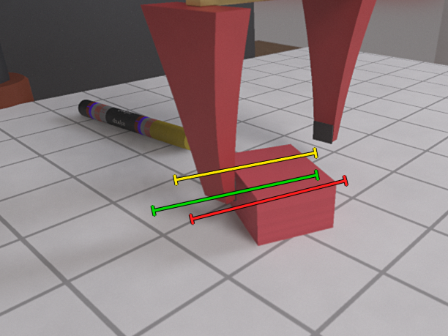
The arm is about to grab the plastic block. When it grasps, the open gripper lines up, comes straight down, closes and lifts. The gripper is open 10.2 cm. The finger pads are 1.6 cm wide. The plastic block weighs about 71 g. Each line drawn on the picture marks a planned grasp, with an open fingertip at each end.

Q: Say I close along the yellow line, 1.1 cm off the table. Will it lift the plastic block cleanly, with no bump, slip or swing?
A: No.
